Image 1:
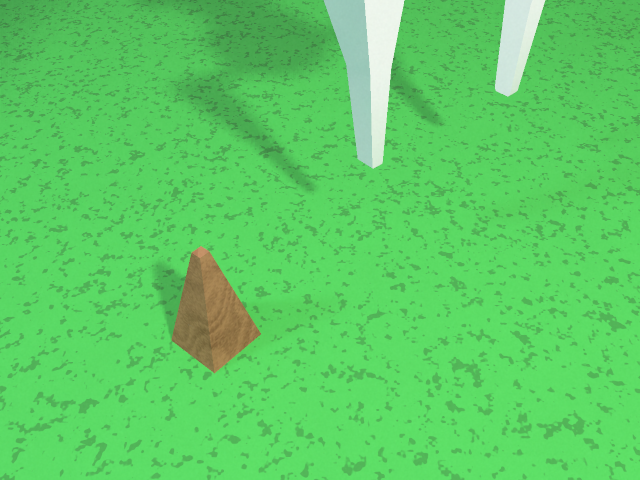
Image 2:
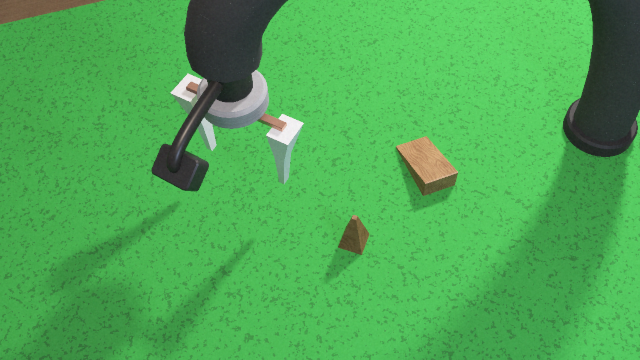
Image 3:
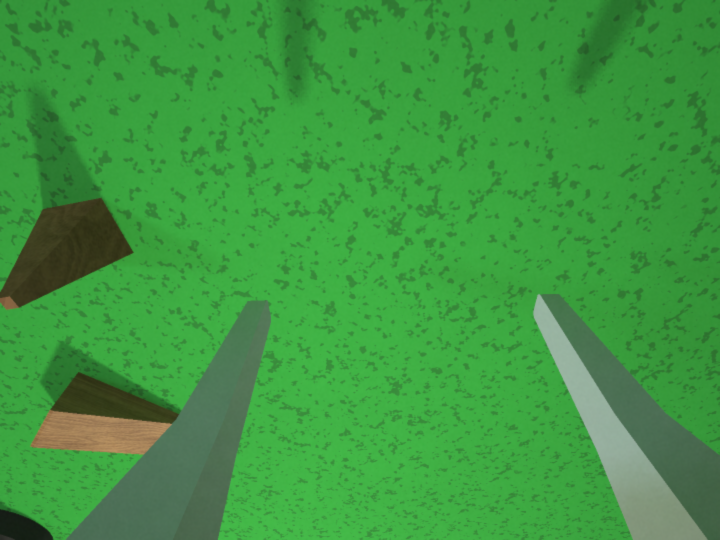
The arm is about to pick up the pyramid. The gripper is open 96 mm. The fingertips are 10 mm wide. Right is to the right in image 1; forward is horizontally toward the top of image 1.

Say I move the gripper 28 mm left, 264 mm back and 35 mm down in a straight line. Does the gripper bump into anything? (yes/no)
no
